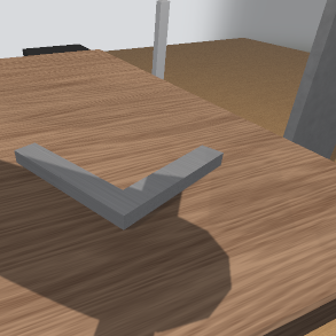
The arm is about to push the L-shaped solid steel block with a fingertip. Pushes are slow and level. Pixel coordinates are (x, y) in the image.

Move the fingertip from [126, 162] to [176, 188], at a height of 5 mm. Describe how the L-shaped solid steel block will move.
It slides, and turns clockwise by about 10° (seen from above).
